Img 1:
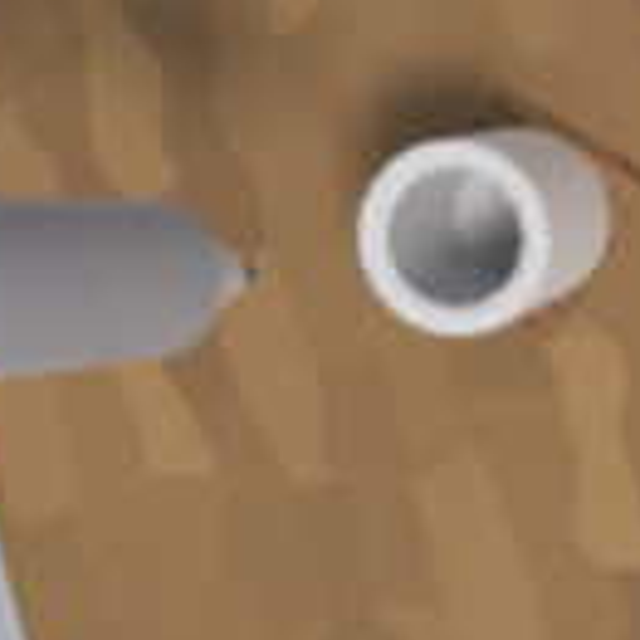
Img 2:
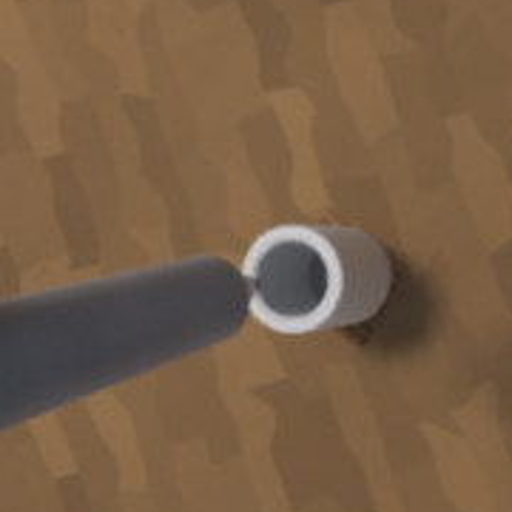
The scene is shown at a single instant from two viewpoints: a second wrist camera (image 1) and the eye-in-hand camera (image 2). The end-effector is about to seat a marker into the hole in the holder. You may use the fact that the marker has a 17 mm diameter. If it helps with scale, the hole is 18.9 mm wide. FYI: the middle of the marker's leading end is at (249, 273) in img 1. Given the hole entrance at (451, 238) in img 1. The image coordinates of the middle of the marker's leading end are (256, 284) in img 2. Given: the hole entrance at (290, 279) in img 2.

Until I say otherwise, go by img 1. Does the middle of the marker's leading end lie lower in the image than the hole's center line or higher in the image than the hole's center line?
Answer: higher

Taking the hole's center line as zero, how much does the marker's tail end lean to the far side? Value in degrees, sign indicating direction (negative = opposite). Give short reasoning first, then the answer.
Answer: Leading end at (249, 273)
50 mm back along its center line: (56, 283)
If it were straight, that would be at (77, 322)
The difference has a component of 10.1 px to the far side
At about 9.15 px/mm, that's 10.1 / 9.15 = 1.1 mm
Its tail end leans asin(1.1 / 50) = 1° that way, so its leading end points to the near side
Answer: 1

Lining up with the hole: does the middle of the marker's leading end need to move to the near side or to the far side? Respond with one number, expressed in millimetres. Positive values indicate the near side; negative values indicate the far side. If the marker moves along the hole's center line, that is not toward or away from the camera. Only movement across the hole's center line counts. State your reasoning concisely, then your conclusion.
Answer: Img 1: leading end at (249, 273), hole at (451, 238)
Img 2: leading end at (256, 284), hole at (290, 279)
Let g be the gap along the axis, d the offset away from img 1's camera, and s the offset downward in img 1
s ≈ -3.1 mm
In img 1 it looks 23.8 mm out along the axis: 0.27 g + 0.96 d + 0.02 s = 23.8
In img 2 it looks 7.2 mm out along the axis: 0.36 g - 0.91 d + 0.22 s = 7.2
Solving: g = 49.5 mm, d = 10.9 mm
Answer: 10.9

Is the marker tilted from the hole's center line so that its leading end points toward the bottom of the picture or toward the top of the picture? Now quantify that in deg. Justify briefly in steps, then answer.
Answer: Leading end at (249, 273)
50 mm back along its center line: (56, 283)
If it were straight, that would be at (77, 322)
The difference has a component of 43.7 px toward the top of the picture
At about 10.19 px/mm, that's 43.7 / 10.19 = 4.3 mm
Its tail end leans asin(4.3 / 50) = 5° that way, so its leading end points toward the bottom of the picture
Answer: down, 5 degrees
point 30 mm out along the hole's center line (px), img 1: (388, 258)
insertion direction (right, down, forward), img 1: [0.40, 0.02, 0.91]
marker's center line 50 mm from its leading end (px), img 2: (160, 314)
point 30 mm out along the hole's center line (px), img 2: (243, 282)
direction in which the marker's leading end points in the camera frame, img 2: [0.35, -0.05, 0.93]
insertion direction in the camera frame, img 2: [0.40, 0.03, 0.92]
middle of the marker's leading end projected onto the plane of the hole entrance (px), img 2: (334, 278)
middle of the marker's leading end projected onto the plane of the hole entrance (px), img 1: (372, 238)

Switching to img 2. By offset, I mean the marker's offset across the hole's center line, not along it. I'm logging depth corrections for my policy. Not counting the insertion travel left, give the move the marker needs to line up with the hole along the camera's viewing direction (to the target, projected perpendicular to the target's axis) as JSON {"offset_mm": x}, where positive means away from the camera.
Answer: {"offset_mm": 11.2}

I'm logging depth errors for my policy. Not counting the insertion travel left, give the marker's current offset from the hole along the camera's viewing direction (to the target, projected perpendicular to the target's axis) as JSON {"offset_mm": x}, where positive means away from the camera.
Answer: {"offset_mm": -11.2}
